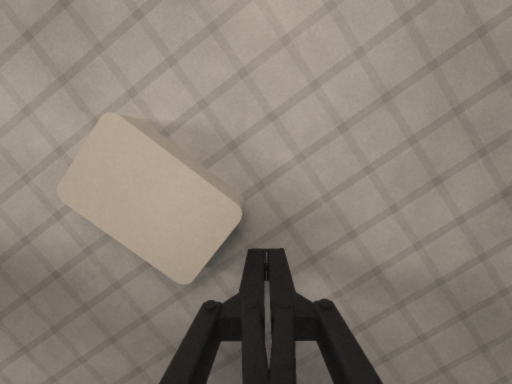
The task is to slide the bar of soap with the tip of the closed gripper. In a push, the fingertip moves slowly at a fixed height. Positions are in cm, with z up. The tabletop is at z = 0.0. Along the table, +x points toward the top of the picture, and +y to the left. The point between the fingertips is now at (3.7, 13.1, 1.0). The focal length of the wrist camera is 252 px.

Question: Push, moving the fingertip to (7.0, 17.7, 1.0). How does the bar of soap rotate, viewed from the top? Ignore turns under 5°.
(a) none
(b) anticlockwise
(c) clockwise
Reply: b

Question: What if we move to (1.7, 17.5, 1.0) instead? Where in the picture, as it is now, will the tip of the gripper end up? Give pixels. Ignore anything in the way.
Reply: (190, 287)
